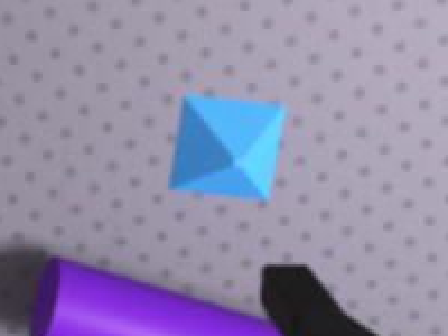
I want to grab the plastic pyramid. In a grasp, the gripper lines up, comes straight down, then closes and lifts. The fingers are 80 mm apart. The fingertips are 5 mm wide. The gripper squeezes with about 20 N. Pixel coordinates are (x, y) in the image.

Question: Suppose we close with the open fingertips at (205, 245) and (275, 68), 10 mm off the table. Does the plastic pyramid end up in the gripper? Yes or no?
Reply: No
